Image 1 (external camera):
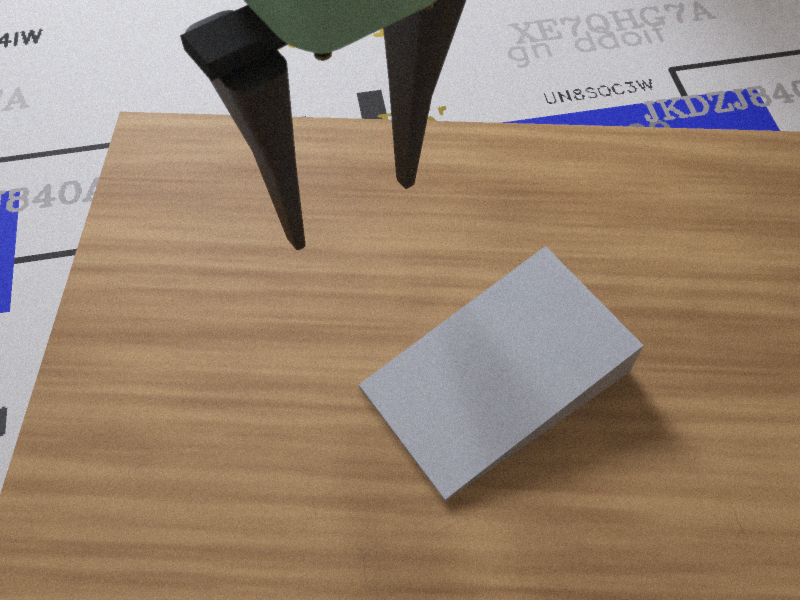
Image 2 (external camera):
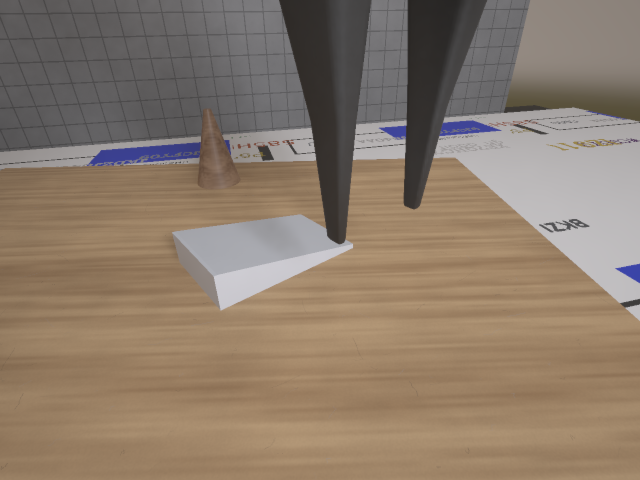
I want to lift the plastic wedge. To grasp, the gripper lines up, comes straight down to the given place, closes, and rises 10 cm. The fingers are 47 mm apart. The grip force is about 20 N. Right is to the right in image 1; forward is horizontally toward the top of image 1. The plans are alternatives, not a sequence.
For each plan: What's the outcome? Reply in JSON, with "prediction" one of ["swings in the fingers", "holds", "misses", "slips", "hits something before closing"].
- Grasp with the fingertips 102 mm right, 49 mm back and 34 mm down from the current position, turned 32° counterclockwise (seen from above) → {"prediction": "slips"}
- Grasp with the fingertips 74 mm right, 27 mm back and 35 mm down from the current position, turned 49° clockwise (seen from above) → {"prediction": "hits something before closing"}
